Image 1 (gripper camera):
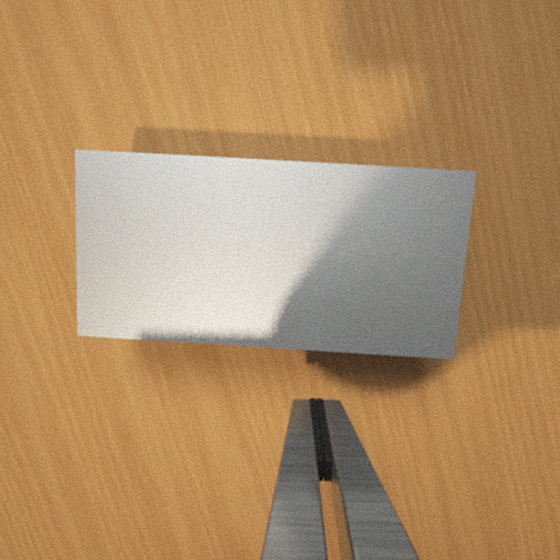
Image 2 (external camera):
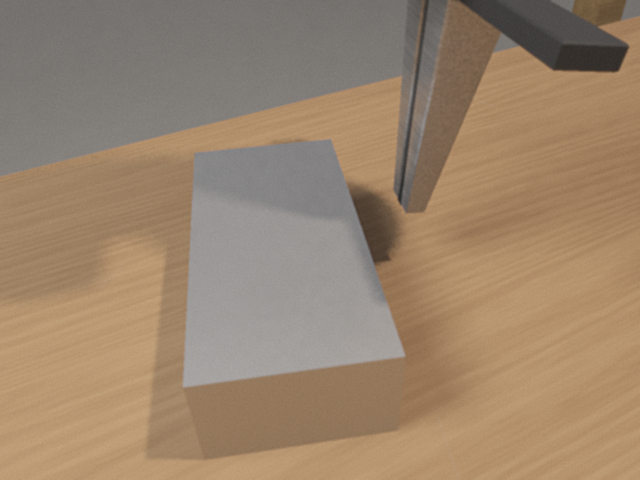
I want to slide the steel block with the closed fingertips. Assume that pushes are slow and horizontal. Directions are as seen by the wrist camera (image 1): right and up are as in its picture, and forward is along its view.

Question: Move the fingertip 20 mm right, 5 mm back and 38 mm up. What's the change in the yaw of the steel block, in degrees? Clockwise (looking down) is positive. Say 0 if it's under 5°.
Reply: -18

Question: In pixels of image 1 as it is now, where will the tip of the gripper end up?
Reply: (380, 294)

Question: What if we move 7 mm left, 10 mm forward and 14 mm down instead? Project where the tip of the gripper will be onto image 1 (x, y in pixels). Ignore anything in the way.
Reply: (292, 434)

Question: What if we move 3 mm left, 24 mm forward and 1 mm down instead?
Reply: (301, 387)

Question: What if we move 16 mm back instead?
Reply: (321, 427)

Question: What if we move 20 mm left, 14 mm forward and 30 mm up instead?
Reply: (259, 312)

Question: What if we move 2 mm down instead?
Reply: (315, 413)
